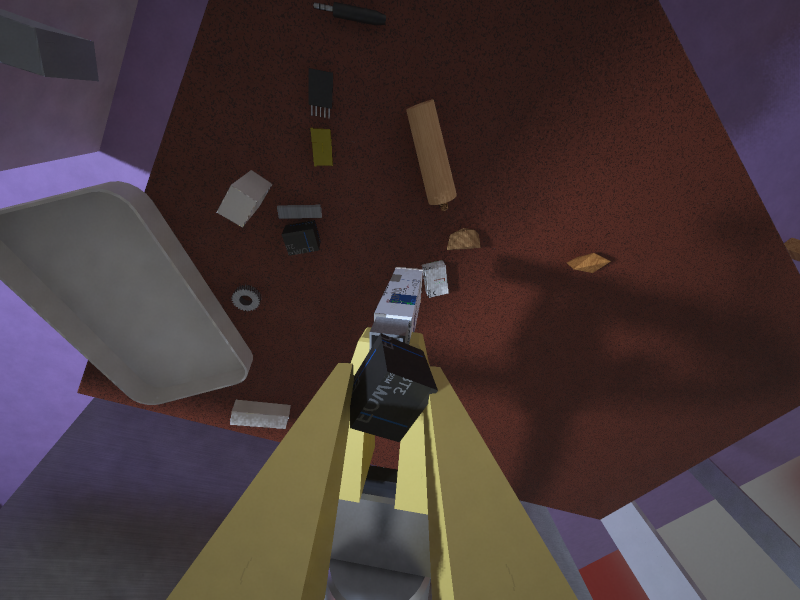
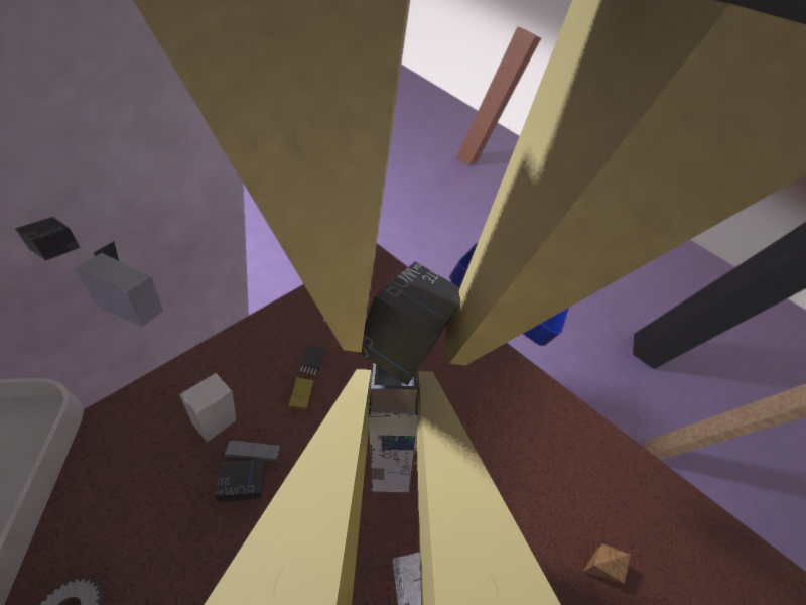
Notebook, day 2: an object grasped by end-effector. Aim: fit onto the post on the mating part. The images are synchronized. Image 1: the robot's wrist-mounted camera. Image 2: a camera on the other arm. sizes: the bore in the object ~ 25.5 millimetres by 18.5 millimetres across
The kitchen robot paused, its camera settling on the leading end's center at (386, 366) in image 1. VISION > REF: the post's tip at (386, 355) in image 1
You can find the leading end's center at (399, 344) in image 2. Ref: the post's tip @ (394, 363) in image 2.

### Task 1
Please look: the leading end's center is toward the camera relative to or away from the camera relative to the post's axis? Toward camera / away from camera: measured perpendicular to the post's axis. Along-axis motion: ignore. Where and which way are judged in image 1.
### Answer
Toward
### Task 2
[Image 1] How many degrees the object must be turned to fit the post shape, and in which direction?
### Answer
28° counterclockwise
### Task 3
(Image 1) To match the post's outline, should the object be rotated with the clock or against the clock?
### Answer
against
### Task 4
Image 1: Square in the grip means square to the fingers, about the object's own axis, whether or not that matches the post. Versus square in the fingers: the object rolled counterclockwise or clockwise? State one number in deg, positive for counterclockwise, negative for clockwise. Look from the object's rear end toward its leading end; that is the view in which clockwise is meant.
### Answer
-27
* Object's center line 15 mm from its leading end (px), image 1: (390, 389)
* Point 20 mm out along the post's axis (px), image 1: (378, 382)
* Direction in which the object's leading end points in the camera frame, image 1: [-0.15, -0.43, 0.89]
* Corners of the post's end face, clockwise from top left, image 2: (375, 340), (415, 341), (417, 389), (370, 388)
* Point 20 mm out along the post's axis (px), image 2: (396, 326)
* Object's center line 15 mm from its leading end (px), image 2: (413, 317)
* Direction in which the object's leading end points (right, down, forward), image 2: [-0.32, 0.72, 0.62]
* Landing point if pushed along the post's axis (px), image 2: (399, 361)
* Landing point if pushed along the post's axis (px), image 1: (389, 354)
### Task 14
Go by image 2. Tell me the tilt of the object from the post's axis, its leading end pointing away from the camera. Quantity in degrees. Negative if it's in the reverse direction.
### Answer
1
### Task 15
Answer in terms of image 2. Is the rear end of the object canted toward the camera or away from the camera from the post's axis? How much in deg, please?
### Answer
1° toward
